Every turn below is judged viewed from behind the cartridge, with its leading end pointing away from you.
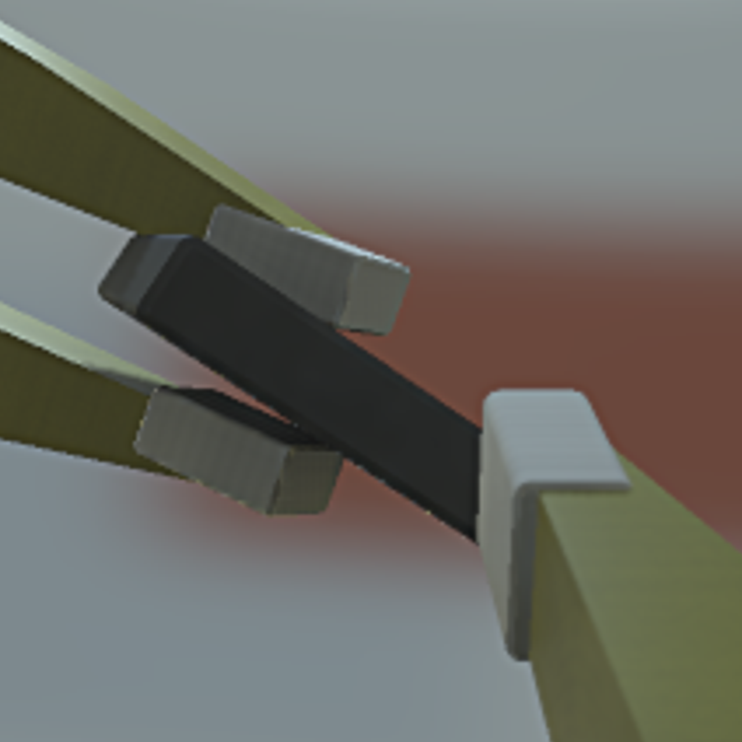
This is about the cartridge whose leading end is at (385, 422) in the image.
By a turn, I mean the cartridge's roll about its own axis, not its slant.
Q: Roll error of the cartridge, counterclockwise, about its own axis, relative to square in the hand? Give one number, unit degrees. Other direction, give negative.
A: 15
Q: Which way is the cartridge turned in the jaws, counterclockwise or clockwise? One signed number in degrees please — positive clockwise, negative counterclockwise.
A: -15
